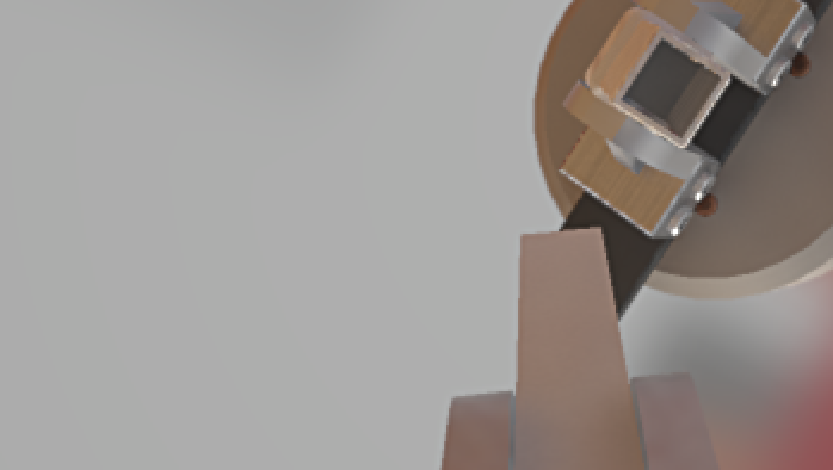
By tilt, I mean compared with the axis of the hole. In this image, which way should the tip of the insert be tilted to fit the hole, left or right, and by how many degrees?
Left, 2 degrees
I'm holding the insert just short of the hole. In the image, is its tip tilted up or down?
Up
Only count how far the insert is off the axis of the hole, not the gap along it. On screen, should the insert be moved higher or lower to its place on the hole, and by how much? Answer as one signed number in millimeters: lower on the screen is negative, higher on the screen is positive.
+21.1 mm
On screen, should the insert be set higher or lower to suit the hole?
higher
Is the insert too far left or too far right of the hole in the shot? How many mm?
Left, 16.4 mm
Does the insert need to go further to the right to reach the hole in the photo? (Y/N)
Y
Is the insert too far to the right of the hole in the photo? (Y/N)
N
